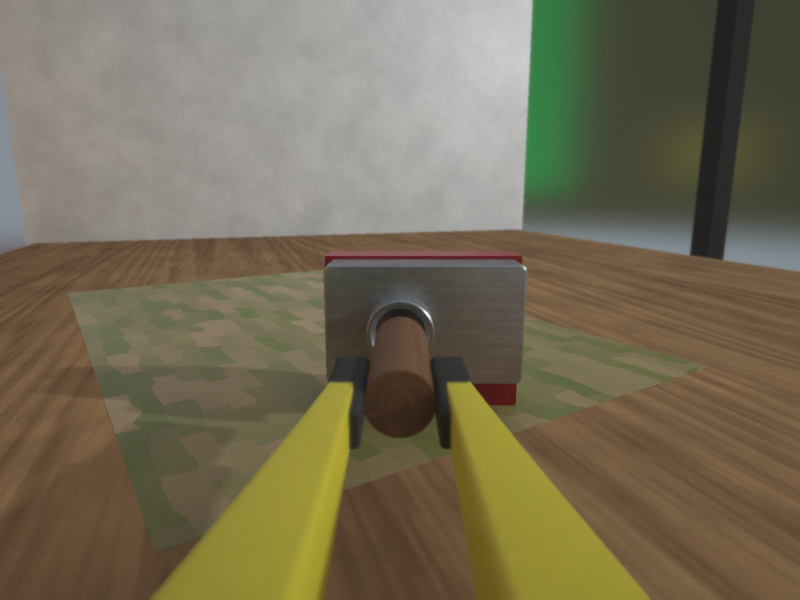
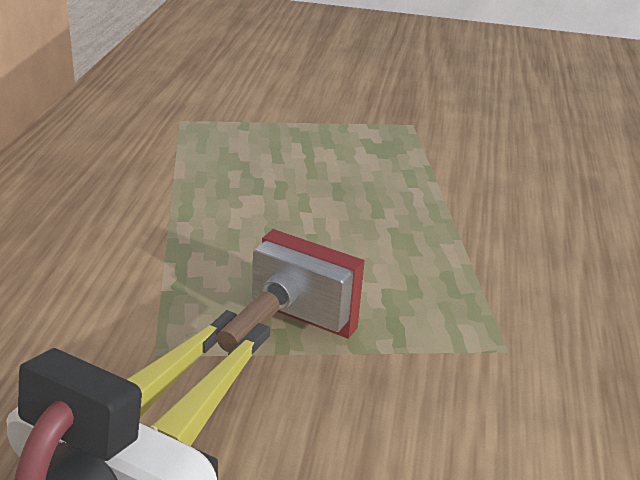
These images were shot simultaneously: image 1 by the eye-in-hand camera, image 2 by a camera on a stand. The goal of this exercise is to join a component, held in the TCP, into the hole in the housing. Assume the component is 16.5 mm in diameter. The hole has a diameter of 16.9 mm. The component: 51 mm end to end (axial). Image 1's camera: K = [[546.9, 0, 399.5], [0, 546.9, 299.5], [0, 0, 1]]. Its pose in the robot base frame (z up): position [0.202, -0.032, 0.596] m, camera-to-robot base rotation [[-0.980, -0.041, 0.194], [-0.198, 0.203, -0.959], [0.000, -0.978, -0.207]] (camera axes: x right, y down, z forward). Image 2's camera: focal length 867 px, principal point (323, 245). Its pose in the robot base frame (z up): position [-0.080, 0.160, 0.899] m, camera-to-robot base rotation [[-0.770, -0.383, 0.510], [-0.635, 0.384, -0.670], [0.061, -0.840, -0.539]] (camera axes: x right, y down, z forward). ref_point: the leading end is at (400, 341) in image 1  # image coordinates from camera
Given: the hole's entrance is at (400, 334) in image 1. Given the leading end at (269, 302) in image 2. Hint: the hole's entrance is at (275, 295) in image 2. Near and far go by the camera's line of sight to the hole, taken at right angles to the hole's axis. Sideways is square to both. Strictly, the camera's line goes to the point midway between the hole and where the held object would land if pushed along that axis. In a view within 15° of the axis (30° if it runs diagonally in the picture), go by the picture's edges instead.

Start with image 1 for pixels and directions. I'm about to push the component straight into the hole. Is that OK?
Yes. It's lined up and straight, so push it straight in.
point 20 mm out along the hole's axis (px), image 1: (400, 352)
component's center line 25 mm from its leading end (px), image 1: (400, 367)
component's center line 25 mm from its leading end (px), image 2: (249, 321)
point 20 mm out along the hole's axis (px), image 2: (260, 310)
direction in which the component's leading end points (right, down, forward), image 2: [0.47, -0.45, 0.76]
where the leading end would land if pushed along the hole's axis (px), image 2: (275, 295)
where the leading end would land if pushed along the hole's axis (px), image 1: (400, 334)
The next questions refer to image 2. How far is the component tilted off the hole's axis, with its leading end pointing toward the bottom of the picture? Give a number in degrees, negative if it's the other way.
0
